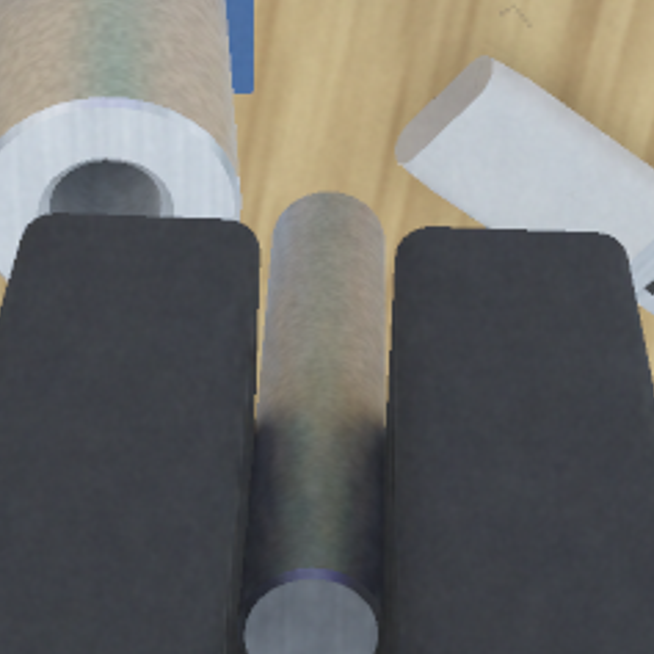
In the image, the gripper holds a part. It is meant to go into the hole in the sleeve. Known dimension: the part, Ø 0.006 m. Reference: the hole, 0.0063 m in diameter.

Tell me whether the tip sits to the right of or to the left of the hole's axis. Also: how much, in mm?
Right, 12 mm

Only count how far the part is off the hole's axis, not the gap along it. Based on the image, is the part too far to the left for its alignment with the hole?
No

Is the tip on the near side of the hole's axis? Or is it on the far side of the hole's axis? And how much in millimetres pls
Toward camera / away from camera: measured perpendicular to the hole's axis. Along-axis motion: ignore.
Near side, 3 mm

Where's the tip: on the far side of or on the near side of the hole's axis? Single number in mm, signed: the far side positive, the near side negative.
-3

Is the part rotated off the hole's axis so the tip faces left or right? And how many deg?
Right, 5°

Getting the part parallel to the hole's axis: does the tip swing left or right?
Left

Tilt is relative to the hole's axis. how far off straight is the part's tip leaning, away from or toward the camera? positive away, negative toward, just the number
+11°

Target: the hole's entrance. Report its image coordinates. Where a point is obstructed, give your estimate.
(106, 212)

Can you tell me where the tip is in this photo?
(328, 239)

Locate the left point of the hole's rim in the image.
(49, 216)

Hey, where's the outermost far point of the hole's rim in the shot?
(110, 256)

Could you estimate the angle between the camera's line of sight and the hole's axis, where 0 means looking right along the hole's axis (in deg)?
37°

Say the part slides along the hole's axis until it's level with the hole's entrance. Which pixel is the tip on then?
(317, 151)

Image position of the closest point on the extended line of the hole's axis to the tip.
(106, 303)
